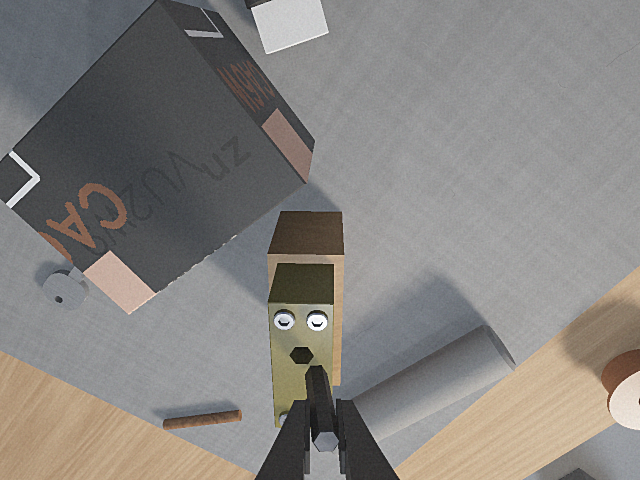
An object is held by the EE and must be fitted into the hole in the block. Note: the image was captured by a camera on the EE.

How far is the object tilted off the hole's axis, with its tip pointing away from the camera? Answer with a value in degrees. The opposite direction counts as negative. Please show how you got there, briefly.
If it were straight, the object would be seen about 43° from end-on
It's seen about 30° from end-on
Its tail end leans 43 - 30 = 13° nearer to the camera, so its tip points further from the camera
=> 13
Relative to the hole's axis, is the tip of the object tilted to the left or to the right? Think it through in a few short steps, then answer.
Tip at [315, 373]
30 mm back along its center line: [325, 436]
If it were straight, that would be at [311, 457]
The difference has a component of 12.3 px to the right
At about 3.96 px/mm, that's 12.3 / 3.96 = 3.1 mm
Its tail end leans asin(3.1 / 30) = 6° that way, so its tip points to the left
=> Left
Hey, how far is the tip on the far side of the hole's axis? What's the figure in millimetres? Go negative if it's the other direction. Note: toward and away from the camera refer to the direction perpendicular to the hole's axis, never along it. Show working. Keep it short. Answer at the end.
Tip at [315, 373], hole at [301, 355]
Gap along the axis ≈ 1.8 mm
Pushed straight in, it lands at [316, 369]
Its miss has a component of 12.8 px further from the camera
Scale that way ≈ 2.43 px/mm
Offset = 12.8 / 2.43 = 5.3 mm
=> 5.3
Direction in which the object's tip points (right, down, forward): [-0.07, -0.22, 0.97]
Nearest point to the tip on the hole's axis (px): [301, 359]
